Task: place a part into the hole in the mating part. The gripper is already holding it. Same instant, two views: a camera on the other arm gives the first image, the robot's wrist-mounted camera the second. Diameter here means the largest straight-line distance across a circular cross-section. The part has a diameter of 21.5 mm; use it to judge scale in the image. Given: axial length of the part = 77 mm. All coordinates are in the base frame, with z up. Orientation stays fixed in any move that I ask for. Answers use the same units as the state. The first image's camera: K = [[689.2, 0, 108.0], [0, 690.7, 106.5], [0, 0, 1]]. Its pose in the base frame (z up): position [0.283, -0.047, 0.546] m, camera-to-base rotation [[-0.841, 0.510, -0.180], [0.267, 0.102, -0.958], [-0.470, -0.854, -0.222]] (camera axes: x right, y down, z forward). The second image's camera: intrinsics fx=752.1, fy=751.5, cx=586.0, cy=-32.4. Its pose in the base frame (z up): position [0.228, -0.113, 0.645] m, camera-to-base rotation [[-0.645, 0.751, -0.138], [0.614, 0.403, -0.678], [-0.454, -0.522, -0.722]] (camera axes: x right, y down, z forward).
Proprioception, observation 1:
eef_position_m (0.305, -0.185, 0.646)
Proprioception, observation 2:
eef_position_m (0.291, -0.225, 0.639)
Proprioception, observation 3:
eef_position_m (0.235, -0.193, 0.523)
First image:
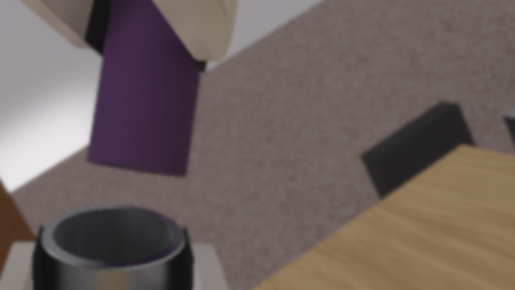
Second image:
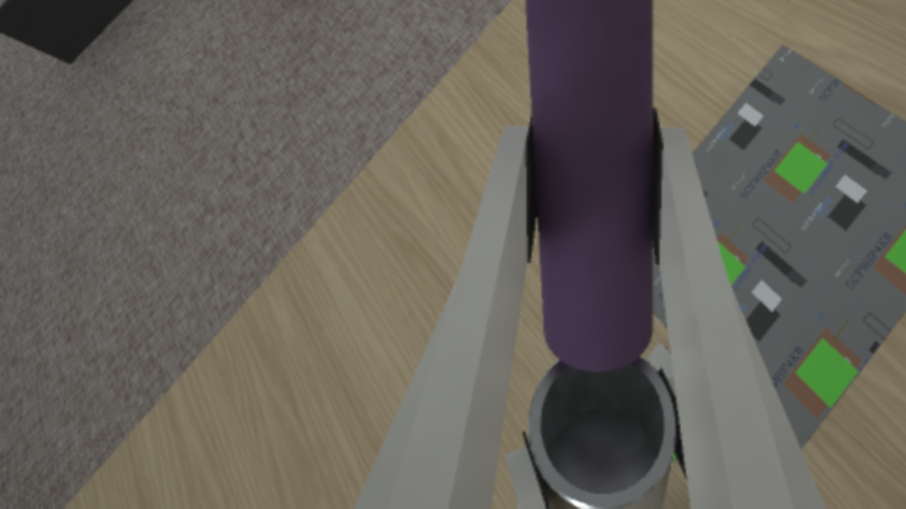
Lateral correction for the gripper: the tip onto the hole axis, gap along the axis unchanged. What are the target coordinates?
(0.243, -0.182, 0.525)
